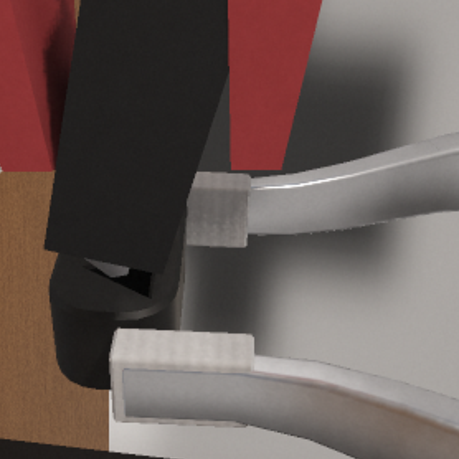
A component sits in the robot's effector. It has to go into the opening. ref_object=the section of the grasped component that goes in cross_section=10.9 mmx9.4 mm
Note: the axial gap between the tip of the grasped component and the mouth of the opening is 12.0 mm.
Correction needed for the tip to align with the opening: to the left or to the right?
Right

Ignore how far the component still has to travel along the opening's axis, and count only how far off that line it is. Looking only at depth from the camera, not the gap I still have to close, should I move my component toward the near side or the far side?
Toward the far side.

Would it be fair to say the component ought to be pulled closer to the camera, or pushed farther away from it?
pushed

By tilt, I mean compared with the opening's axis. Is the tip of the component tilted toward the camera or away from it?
away

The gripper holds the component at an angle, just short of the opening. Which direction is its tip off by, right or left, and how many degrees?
Left, 11 degrees

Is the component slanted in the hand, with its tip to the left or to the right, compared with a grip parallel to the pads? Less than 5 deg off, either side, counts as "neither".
Left
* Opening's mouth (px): [130, 269]
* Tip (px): [103, 261]
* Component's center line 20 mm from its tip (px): [130, 146]
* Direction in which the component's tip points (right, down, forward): [-0.27, 0.70, 0.67]
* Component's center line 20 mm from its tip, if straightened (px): [95, 127]
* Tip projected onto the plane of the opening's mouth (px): [107, 327]
